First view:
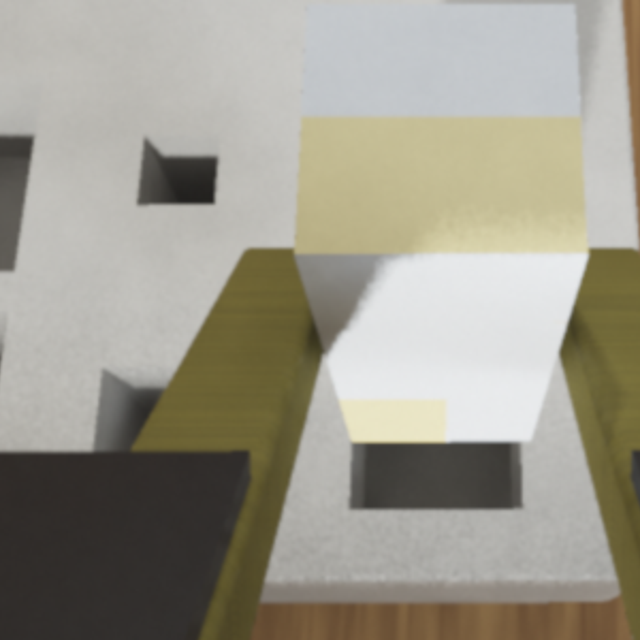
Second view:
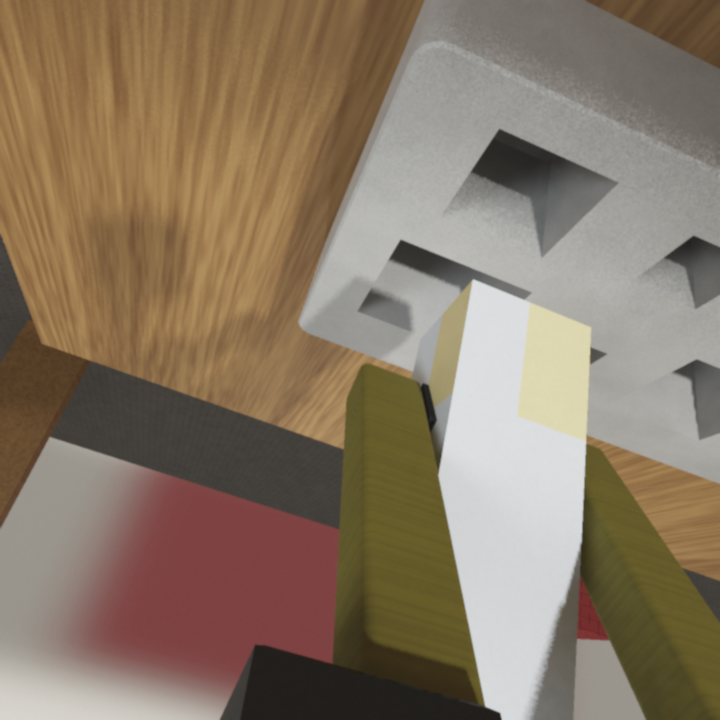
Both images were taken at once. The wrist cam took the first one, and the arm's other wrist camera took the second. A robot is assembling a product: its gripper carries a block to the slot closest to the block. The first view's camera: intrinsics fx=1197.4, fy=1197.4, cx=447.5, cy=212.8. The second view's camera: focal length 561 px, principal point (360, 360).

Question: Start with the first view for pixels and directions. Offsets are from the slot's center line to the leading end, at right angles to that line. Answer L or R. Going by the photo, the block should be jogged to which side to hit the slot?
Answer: L
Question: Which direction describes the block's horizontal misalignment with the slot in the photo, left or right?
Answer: Right
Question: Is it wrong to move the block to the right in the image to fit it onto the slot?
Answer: Yes
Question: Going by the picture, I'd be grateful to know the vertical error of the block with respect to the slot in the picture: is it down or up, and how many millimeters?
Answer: Up, 1 mm
